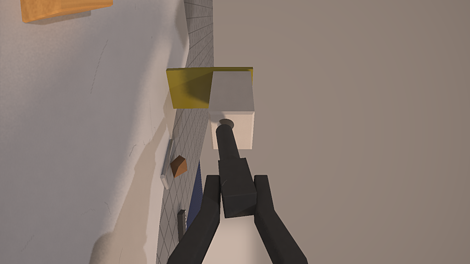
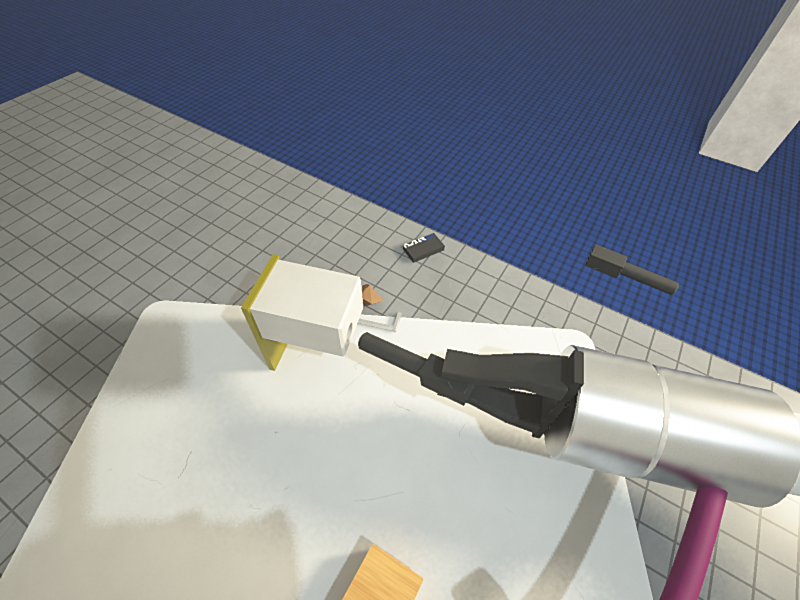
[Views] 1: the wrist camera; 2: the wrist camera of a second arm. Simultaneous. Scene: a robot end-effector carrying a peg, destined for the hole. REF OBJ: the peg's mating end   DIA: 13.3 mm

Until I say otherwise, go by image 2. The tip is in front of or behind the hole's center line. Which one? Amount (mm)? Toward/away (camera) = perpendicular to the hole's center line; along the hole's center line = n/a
in front, 1.0 mm

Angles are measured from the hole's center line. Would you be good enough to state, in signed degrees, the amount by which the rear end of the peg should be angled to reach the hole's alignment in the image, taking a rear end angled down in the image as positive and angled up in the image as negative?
-10°

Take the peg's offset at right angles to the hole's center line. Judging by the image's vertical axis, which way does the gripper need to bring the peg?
Up

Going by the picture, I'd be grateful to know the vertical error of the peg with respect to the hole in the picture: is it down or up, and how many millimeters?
Down, 3.6 mm

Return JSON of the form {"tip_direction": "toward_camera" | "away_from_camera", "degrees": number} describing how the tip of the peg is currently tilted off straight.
{"tip_direction": "away_from_camera", "degrees": 15}

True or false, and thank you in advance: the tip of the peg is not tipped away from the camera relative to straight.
False

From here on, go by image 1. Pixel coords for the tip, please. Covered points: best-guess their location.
(223, 130)

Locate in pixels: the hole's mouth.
(225, 125)

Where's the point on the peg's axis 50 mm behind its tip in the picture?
(231, 167)

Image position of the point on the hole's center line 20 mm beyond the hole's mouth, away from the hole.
(224, 142)

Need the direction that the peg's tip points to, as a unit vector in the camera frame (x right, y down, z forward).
[-0.14, -0.47, 0.87]

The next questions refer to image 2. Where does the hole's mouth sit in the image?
(349, 331)

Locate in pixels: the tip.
(362, 339)

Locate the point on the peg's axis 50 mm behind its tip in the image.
(423, 368)

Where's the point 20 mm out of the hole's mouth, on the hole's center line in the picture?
(376, 338)

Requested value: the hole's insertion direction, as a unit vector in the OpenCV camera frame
[-0.97, -0.21, 0.12]

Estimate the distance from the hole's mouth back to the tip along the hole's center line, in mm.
10.5 mm

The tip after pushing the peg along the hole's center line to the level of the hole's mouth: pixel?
(348, 336)

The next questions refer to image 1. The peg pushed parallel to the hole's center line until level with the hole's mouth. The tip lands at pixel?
(224, 121)

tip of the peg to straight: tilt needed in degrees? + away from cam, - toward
-17°
